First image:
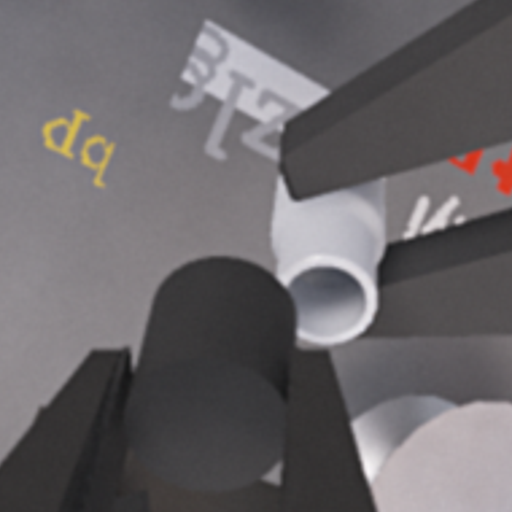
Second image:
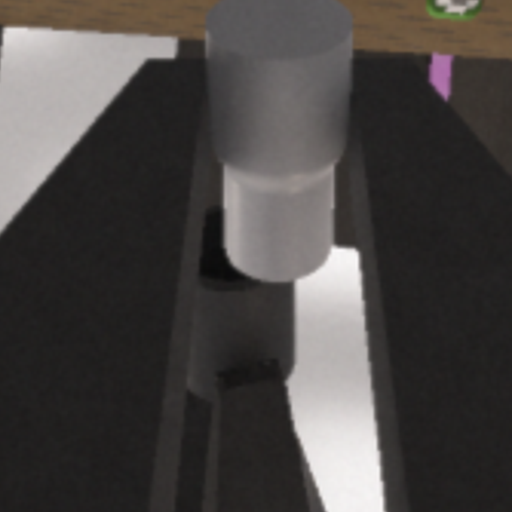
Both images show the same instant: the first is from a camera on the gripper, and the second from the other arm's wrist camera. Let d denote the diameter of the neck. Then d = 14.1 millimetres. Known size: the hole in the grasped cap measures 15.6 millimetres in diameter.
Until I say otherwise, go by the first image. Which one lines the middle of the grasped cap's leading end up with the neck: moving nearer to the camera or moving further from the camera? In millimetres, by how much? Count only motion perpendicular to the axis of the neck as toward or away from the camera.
Further, 2 mm
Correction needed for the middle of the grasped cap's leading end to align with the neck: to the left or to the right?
Right
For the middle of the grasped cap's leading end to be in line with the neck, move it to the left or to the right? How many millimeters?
Right, 13 mm
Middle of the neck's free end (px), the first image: [325, 301]
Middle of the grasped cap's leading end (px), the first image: [224, 318]
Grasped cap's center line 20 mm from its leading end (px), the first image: [210, 410]
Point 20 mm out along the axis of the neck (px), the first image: [321, 385]
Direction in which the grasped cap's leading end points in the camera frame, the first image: [-0.01, -0.53, 0.85]
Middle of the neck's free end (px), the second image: [278, 245]
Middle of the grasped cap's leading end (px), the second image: [232, 243]
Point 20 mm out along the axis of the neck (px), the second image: [278, 352]
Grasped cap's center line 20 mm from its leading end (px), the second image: [235, 341]
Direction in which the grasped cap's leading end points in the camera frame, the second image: [0.00, -0.87, -0.48]
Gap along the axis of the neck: 10 mm
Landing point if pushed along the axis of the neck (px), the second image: [230, 191]
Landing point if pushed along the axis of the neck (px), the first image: [231, 280]
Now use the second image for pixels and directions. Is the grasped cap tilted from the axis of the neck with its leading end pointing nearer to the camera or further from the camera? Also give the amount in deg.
Further, 1 degree
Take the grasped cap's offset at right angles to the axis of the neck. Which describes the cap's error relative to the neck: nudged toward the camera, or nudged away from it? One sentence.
It's nudged away from the camera.
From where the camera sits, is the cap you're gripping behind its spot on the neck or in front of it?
Behind
